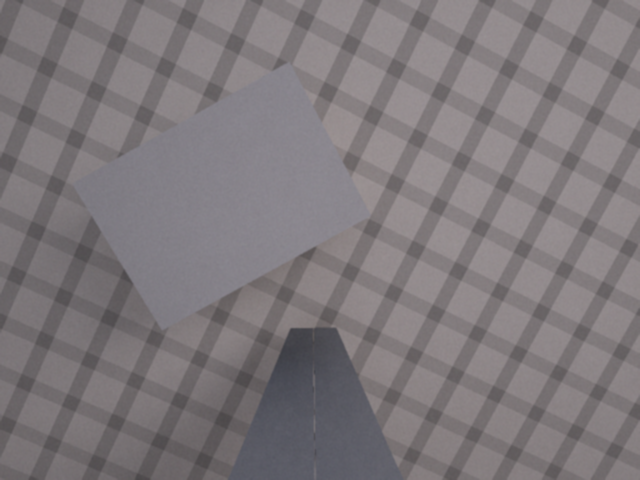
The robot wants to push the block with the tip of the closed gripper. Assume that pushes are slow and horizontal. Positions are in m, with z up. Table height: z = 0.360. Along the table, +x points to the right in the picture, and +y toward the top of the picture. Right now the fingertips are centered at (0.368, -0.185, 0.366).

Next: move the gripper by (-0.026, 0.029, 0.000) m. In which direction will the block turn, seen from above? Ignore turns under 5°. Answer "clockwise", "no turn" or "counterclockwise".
clockwise

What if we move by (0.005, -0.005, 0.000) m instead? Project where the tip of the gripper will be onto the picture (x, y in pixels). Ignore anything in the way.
(327, 354)

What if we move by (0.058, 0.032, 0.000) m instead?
(493, 242)
